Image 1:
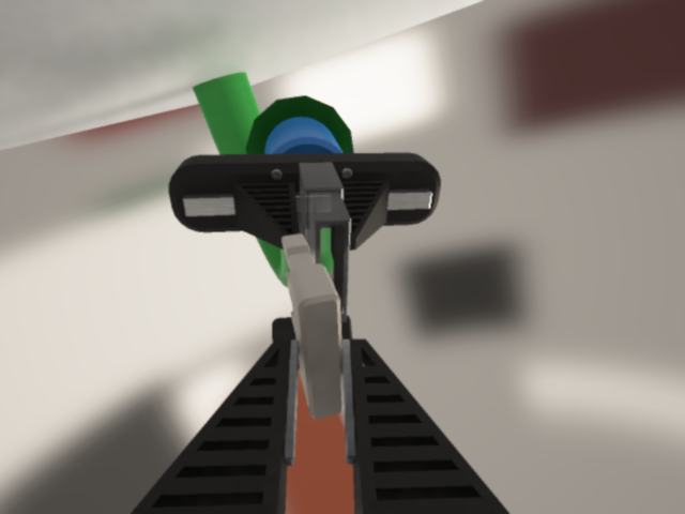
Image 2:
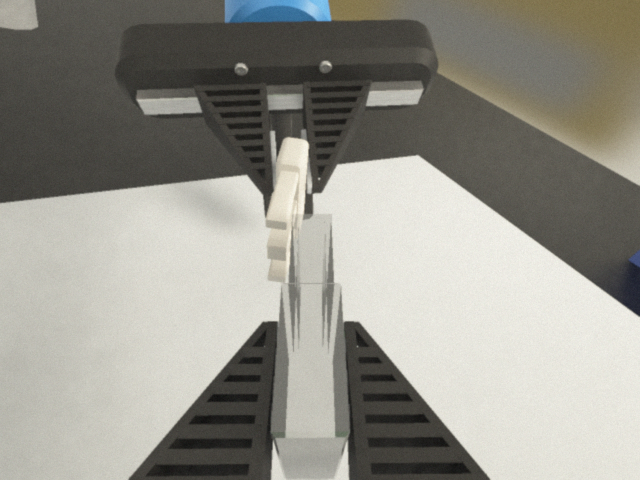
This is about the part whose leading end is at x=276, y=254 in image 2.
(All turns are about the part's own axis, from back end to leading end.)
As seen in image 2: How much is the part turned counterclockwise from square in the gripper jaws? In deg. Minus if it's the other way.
-4
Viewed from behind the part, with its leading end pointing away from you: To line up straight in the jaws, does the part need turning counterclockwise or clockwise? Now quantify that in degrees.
Clockwise, 4°
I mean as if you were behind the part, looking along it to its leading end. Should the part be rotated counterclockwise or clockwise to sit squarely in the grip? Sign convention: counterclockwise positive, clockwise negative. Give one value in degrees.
-4
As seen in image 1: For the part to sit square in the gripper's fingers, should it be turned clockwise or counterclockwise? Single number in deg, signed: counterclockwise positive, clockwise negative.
-4
